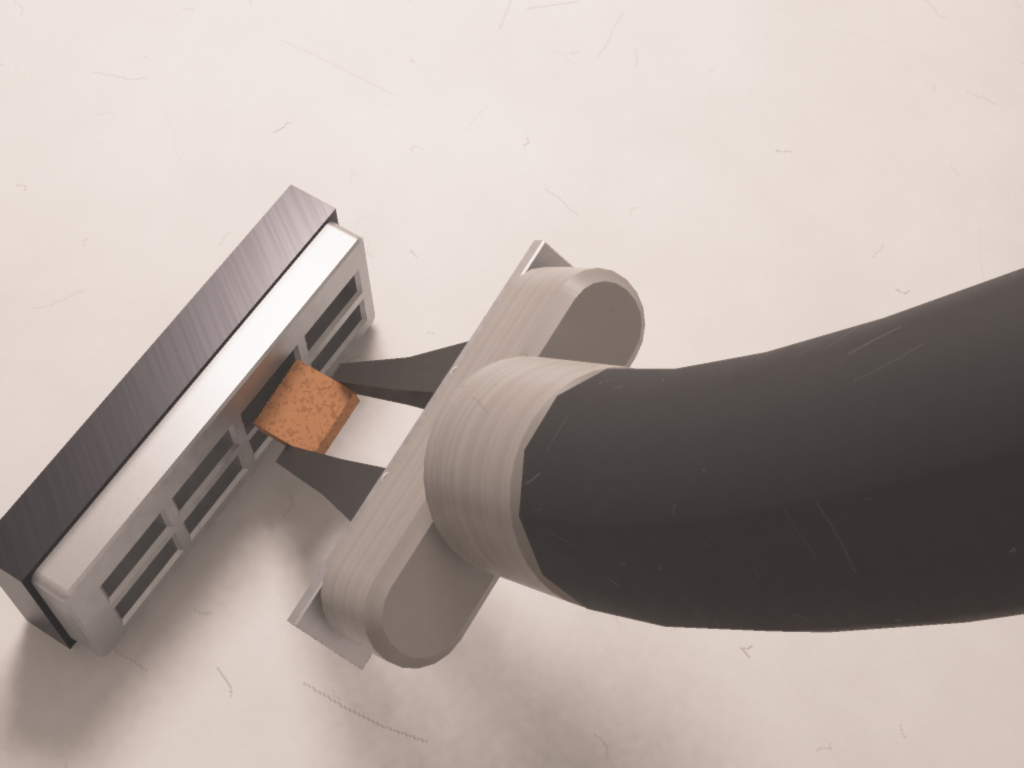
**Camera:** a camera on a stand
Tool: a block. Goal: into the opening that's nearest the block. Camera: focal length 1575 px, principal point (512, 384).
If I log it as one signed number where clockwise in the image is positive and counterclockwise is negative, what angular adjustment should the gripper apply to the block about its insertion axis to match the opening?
12°

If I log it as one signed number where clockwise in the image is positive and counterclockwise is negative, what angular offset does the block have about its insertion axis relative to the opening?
-12°
